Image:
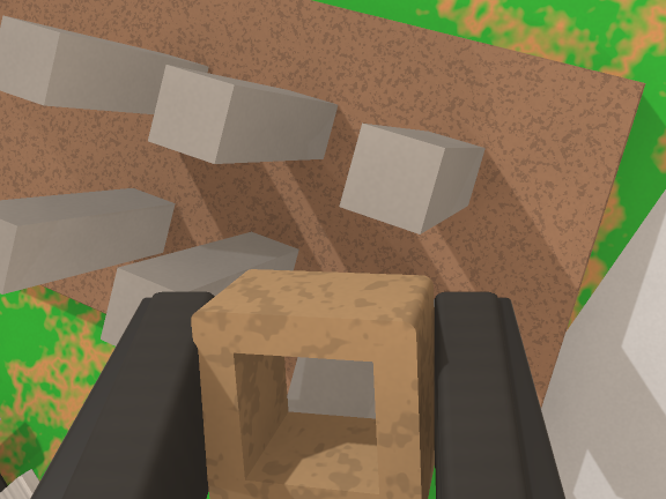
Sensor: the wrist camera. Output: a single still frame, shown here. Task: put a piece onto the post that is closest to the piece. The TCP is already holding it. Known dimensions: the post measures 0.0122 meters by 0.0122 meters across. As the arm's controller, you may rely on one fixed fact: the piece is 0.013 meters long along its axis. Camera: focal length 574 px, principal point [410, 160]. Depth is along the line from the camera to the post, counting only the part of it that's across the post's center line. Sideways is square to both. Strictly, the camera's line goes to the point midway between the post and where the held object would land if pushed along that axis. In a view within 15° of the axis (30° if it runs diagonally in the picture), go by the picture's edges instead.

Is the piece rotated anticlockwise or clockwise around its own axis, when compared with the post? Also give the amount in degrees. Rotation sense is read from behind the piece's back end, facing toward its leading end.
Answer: Anticlockwise, 16°
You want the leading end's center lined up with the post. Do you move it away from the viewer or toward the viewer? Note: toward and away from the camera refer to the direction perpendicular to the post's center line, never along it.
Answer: Away
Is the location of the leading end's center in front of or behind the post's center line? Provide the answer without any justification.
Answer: In front
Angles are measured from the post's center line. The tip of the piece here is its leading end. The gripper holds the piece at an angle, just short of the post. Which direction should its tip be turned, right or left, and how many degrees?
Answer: Right, 10 degrees
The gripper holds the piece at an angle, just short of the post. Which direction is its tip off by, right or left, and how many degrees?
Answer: Left, 10 degrees
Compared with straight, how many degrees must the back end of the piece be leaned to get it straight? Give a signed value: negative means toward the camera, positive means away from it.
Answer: -3°
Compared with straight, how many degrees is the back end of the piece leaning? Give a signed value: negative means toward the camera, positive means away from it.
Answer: +3°
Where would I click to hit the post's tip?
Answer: [328, 399]
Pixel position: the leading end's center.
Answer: [341, 362]
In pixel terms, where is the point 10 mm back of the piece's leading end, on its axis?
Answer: [316, 406]
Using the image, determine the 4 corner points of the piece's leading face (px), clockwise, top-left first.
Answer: [244, 268], [433, 274], [438, 456], [259, 439]
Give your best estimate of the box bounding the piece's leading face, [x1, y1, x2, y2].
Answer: [244, 268, 438, 456]
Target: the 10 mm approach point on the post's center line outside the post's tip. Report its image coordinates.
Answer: [296, 432]
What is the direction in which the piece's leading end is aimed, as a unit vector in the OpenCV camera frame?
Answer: [0.17, -0.18, 0.97]
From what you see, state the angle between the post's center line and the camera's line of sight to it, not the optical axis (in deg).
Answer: 33°
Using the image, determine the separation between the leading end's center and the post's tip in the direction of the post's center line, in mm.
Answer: 4 mm
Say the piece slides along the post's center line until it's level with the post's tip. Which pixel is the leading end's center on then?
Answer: [352, 350]
